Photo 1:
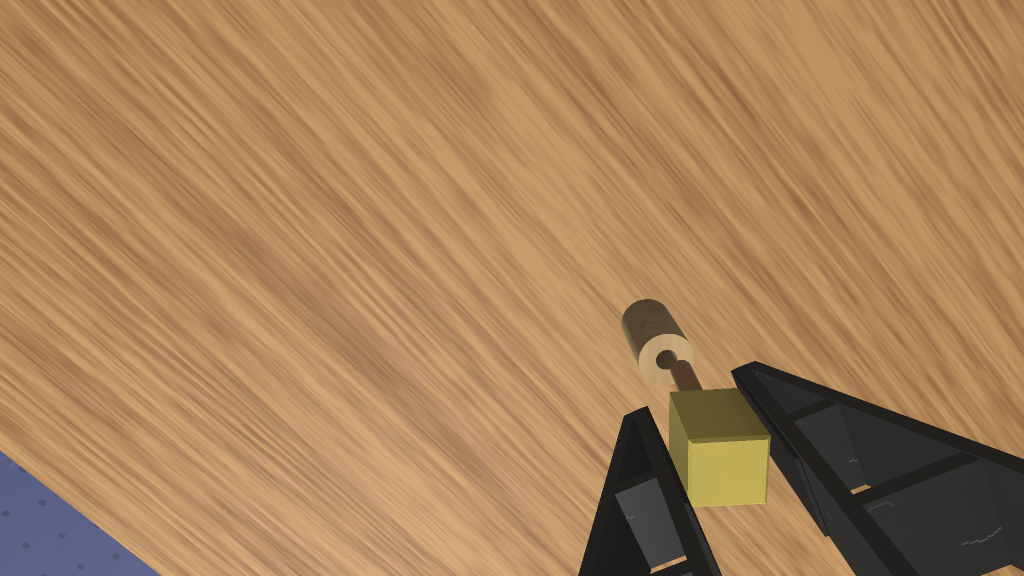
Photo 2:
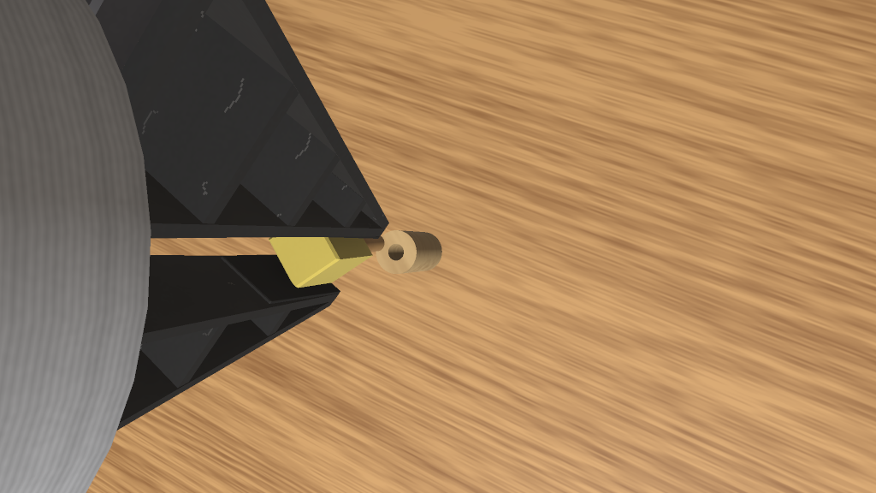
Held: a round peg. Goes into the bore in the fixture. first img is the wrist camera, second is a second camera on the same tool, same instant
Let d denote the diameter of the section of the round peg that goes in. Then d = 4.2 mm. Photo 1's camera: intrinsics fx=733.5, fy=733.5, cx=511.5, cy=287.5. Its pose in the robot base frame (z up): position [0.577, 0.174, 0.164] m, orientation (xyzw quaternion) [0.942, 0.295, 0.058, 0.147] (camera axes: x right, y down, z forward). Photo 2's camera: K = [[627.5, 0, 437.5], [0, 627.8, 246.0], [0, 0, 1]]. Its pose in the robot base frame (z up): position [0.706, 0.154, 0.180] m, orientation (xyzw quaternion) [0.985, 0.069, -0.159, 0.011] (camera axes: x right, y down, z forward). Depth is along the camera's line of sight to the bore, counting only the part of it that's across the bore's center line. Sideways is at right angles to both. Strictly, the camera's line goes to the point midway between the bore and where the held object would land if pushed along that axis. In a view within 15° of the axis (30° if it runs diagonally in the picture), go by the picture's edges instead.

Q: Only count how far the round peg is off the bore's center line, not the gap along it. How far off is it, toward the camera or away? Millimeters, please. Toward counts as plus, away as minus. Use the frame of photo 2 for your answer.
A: -0.9 mm

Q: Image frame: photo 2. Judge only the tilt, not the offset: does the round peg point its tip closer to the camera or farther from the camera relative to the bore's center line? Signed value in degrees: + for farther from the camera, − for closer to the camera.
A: -1

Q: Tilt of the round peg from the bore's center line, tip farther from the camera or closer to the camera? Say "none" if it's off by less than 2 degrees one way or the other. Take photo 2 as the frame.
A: none

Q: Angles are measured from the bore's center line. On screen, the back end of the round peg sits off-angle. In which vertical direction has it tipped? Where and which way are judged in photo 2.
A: Down

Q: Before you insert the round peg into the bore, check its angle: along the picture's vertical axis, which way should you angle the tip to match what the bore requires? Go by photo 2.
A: Down

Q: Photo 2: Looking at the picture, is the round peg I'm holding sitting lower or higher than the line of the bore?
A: higher

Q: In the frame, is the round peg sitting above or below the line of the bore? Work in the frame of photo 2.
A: Above
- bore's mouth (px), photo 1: (666, 359)
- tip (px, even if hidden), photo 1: (680, 368)
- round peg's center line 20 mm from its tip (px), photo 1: (704, 419)
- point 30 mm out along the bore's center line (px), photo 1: (705, 430)
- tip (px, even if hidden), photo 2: (377, 242)
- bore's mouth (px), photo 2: (395, 252)
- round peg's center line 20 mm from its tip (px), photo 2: (340, 245)
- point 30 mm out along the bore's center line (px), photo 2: (345, 253)
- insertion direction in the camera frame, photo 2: [0.31, 0.00, 0.95]
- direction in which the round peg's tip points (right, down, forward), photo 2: [0.33, -0.04, 0.94]
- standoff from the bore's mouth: 10.0 mm
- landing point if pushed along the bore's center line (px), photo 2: (392, 243)
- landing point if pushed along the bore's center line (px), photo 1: (668, 348)

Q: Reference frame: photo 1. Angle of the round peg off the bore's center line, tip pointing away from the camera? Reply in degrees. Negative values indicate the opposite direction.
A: 0
